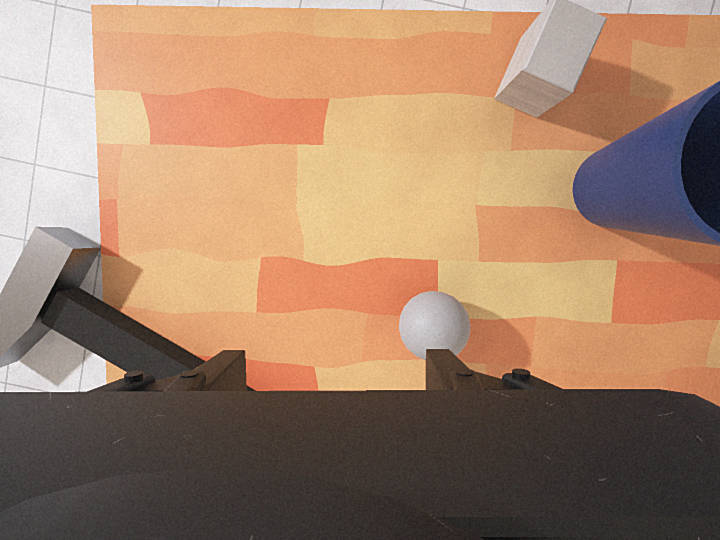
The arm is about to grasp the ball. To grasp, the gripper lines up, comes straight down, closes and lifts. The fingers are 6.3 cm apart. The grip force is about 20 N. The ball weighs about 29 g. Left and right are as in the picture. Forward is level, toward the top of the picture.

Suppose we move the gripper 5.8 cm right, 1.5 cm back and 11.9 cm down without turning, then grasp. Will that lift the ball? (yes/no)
yes

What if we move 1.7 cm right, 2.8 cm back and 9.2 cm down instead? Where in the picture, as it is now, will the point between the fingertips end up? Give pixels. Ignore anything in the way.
(375, 364)

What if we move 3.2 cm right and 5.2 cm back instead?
(425, 515)

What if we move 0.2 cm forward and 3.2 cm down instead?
(341, 343)

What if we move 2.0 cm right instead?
(392, 374)
